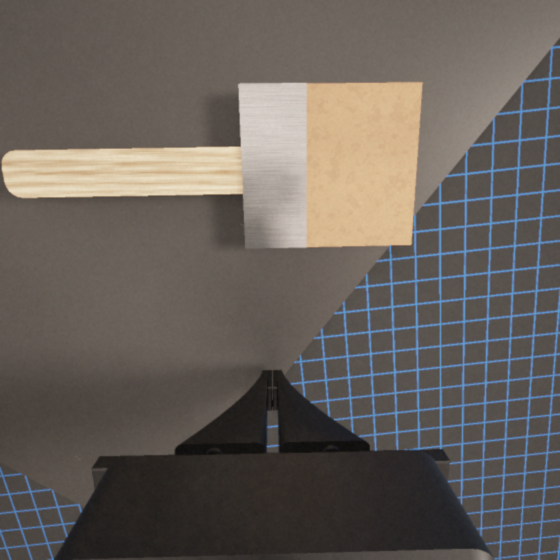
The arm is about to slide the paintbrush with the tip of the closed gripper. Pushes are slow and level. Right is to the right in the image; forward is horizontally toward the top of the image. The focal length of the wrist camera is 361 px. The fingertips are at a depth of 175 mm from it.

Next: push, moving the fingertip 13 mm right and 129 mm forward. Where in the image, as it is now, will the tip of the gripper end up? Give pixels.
(302, 88)

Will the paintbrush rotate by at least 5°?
Yes
